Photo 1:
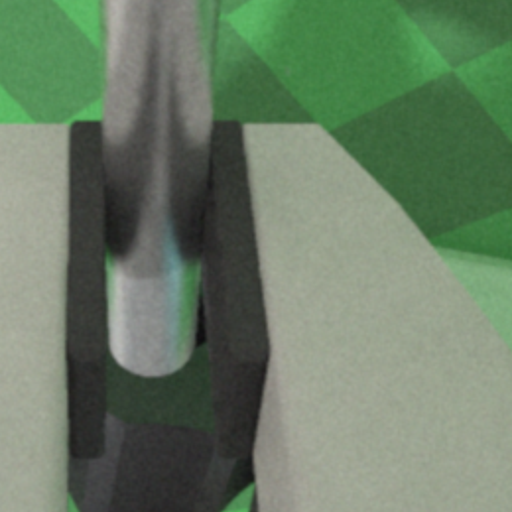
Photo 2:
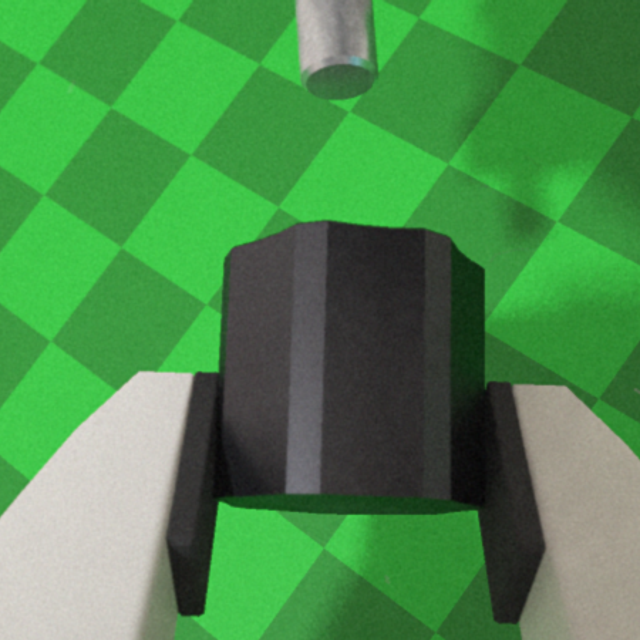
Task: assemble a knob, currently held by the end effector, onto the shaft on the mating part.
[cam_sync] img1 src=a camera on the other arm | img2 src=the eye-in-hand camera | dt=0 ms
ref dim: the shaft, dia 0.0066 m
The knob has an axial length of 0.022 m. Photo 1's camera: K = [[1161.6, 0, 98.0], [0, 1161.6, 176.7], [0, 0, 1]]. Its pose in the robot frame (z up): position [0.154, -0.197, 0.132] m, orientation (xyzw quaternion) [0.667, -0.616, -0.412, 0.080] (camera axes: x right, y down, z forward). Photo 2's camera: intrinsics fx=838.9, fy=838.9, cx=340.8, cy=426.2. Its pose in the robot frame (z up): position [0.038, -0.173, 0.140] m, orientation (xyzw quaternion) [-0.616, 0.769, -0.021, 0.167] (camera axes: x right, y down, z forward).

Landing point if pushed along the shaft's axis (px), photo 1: (182, 235)
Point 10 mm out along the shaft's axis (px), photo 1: (150, 402)
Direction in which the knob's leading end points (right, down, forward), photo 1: [0.08, -0.64, -0.77]
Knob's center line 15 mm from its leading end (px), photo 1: (158, 398)
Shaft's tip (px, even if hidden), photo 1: (151, 341)

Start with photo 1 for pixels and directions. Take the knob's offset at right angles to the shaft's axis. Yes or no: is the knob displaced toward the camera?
No

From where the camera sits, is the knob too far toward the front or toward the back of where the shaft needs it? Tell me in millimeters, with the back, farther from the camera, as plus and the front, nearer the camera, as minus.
+10.2 mm

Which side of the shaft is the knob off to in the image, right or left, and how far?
Right, 2.1 mm

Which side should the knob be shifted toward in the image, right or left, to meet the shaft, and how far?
Left, 2.1 mm
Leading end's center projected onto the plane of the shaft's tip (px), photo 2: (343, 140)
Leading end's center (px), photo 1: (178, 318)

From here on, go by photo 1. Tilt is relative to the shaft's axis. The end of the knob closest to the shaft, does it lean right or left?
It leans right.

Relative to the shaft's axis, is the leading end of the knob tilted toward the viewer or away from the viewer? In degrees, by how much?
Away, 1.4°
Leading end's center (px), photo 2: (353, 270)
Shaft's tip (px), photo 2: (339, 82)
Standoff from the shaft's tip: 13.0 mm
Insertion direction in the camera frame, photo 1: [-0.02, -0.62, -0.78]
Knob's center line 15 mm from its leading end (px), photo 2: (349, 427)

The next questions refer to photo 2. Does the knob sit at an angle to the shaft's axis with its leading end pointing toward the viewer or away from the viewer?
Away
